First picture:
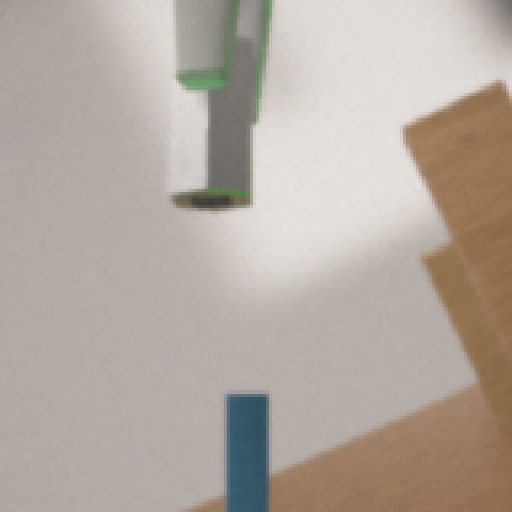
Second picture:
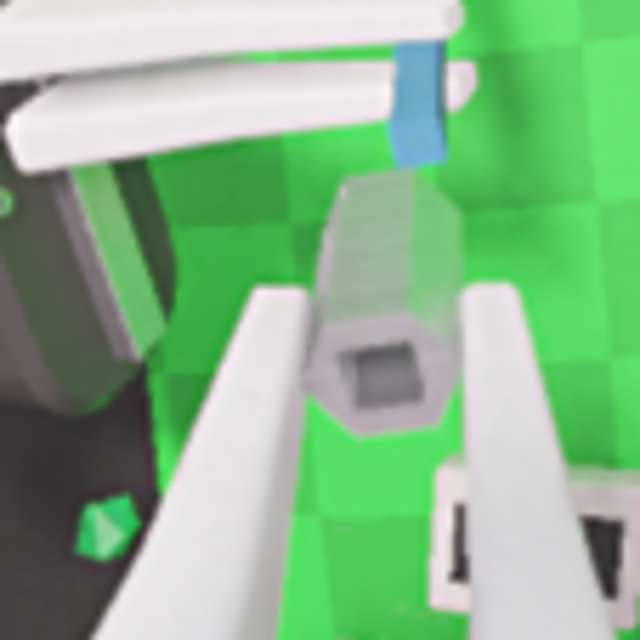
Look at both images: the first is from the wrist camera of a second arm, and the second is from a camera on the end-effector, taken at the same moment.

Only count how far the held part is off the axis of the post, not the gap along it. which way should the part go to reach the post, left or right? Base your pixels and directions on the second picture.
right
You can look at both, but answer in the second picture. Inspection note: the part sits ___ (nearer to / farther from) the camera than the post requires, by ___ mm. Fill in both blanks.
Nearer to, 5.3 mm
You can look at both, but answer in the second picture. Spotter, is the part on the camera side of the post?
Yes
